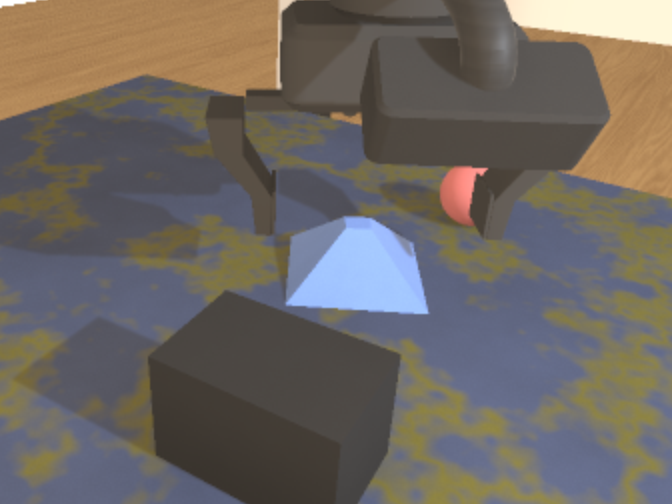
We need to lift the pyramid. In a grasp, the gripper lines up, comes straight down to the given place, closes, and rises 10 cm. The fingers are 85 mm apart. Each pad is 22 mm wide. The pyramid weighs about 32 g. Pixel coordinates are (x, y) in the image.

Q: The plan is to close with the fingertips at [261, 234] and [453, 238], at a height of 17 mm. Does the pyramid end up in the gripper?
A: No.
